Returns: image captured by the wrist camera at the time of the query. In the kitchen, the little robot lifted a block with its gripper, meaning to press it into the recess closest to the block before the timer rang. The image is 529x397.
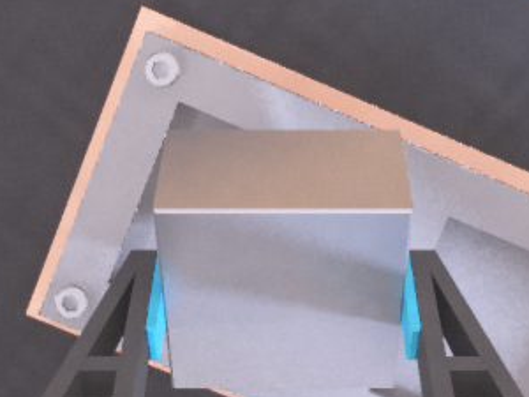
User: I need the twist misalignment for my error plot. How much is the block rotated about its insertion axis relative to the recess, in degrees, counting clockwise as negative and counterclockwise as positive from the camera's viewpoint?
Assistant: 22.5°

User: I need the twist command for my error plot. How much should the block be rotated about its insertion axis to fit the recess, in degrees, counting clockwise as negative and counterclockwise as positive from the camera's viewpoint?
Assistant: -22.5°

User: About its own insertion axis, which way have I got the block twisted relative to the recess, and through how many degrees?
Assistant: Counterclockwise, through 22.5 degrees.

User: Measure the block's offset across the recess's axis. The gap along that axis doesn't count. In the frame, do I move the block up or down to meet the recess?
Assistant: down

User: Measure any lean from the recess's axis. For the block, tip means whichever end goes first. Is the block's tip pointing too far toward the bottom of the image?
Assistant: No

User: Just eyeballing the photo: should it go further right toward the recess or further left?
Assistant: It should go further left.
